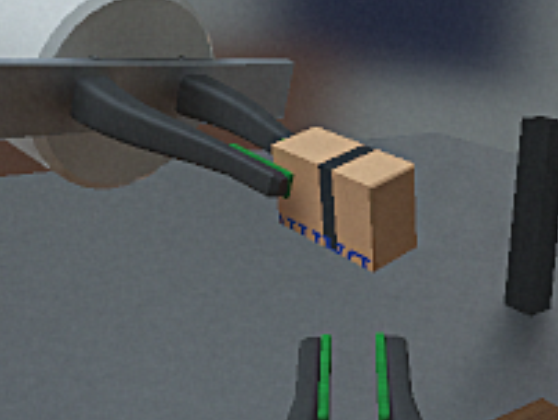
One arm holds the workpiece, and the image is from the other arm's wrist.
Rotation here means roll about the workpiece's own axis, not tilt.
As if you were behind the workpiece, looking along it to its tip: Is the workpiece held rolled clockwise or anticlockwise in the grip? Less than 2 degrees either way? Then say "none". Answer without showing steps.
clockwise
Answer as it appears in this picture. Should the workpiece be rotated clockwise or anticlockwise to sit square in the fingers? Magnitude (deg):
16.3 degrees clockwise
